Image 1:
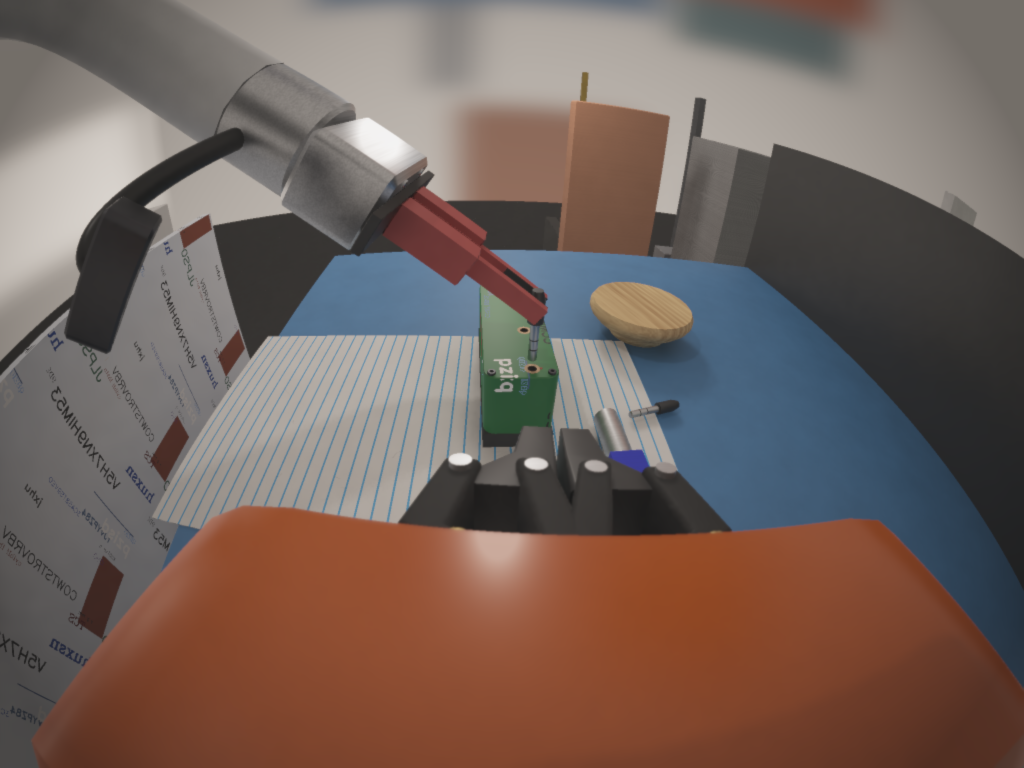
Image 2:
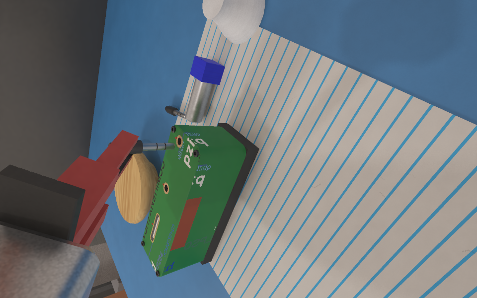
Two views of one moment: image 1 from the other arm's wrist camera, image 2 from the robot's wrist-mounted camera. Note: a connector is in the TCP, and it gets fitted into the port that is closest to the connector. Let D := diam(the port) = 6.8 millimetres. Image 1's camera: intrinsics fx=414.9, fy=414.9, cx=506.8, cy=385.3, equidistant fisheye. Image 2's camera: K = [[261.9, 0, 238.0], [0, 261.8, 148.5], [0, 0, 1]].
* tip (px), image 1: [531, 359]
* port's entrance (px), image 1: [532, 368]
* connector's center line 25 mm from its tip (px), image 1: [534, 328]
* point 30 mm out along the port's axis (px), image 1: [535, 331]
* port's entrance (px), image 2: [179, 141]
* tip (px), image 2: [173, 146]
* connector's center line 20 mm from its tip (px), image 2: [152, 146]
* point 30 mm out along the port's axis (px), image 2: [146, 141]
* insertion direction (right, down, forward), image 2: [0.73, -0.03, 0.68]
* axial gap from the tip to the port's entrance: 4.1 mm
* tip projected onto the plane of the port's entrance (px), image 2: [178, 146]
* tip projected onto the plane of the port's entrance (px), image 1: [531, 364]
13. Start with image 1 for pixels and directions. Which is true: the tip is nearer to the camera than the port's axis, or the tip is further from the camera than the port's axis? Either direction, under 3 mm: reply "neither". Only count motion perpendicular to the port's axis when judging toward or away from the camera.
further
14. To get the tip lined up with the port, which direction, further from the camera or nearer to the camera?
nearer
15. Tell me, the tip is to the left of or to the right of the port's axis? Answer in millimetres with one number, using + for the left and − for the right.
0.7
